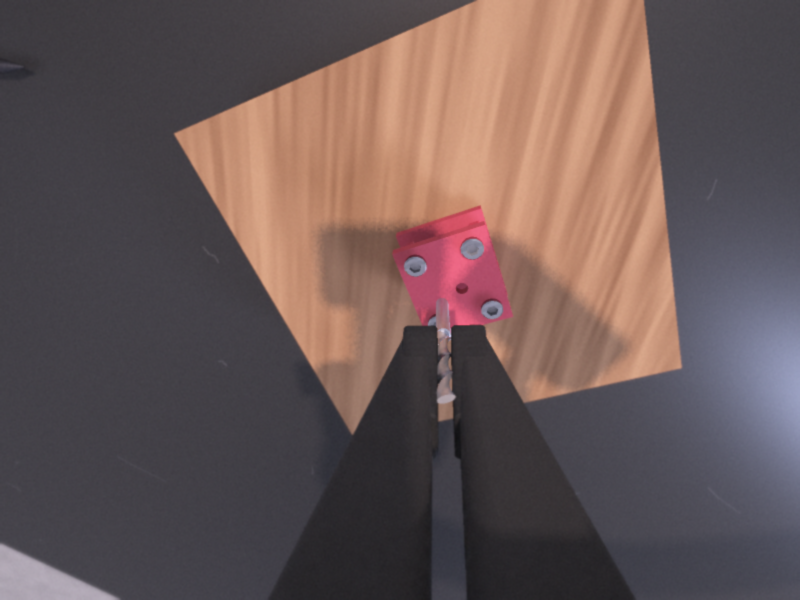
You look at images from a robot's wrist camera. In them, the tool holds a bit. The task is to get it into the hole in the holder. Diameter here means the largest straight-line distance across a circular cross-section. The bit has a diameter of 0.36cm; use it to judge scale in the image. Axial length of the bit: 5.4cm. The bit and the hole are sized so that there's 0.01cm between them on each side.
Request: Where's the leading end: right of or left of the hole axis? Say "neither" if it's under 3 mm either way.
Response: Left
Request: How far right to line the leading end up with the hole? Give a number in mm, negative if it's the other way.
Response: 6.2
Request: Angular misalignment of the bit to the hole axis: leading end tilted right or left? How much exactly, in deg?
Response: Left, 1.1 degrees
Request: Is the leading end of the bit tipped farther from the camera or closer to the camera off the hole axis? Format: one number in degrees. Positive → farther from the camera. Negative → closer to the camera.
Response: 12.1
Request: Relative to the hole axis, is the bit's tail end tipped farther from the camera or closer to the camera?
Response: Closer
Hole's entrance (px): (461, 288)
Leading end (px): (442, 303)
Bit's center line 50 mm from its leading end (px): (445, 387)
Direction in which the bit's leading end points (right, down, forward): [0.07, -0.32, 0.94]
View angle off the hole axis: 29.5 degrees
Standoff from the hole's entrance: 8.3 mm
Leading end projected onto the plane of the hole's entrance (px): (441, 289)
